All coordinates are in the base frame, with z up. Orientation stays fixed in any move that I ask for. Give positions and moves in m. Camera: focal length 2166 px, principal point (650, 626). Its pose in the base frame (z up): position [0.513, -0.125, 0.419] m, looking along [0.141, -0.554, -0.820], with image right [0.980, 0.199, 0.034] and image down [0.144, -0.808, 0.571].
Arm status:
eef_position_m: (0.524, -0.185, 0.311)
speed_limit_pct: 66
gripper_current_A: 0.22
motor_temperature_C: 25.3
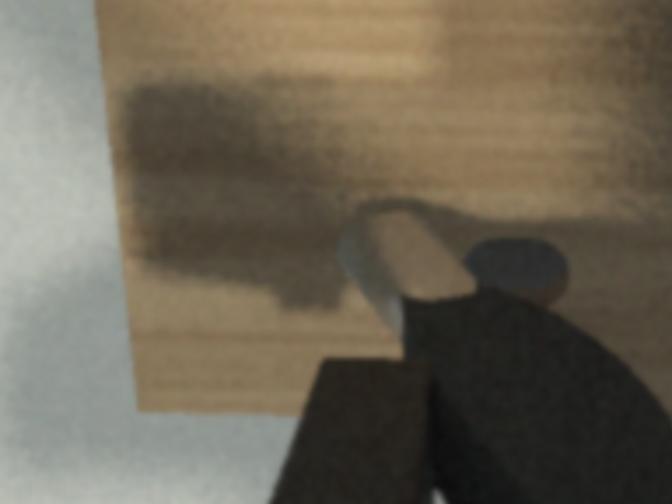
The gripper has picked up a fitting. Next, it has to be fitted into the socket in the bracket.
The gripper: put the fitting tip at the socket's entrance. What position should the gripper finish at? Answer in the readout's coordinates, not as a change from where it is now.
(0.533, -0.187, 0.307)

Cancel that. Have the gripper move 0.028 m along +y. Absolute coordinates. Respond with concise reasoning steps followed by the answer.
Now at (0.524, -0.185, 0.311)
Move by (0.000, 0.028, 0.000)
x: 0.524 + 0.000 = 0.524
y: -0.185 + 0.028 = -0.157
z: 0.311 + 0.000 = 0.311
So: (0.524, -0.157, 0.311)
